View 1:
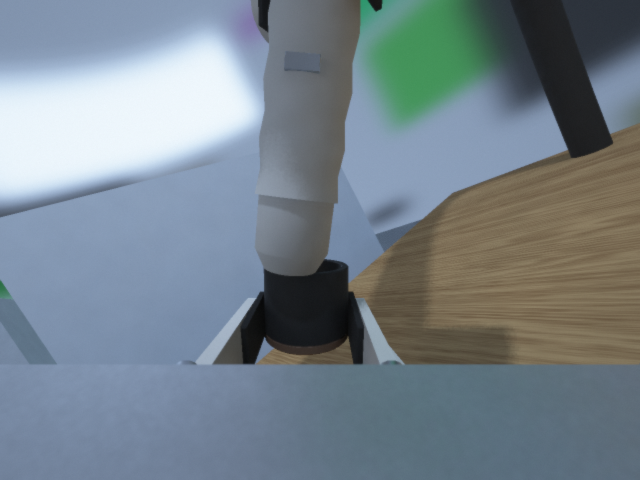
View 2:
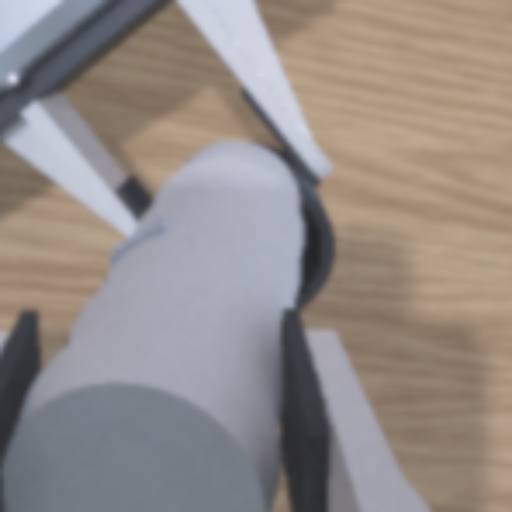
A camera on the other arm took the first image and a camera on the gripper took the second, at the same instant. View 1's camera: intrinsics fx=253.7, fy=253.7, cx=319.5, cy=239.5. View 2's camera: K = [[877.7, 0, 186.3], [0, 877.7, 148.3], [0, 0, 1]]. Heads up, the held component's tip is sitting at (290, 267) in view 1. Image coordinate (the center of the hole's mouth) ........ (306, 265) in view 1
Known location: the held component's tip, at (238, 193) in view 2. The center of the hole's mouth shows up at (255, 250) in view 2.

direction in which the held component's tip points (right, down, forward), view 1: [-0.12, 0.98, 0.17]

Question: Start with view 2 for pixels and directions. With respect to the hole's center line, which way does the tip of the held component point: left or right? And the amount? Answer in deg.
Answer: 8° right

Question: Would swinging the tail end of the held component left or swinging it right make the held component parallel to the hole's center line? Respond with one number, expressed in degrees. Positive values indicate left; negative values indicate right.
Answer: -8
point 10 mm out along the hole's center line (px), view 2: (258, 268)
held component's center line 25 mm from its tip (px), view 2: (223, 236)

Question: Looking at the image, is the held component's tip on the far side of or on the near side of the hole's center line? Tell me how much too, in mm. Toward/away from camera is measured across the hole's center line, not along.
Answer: 12.8 mm to the near side

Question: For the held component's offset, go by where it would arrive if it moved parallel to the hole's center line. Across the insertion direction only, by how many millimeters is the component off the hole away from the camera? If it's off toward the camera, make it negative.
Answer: -12.8 mm
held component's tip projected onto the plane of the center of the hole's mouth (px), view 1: (290, 271)
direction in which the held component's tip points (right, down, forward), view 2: [0.16, -0.24, 0.96]
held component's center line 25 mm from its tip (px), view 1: (297, 192)
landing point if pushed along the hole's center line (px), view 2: (238, 191)
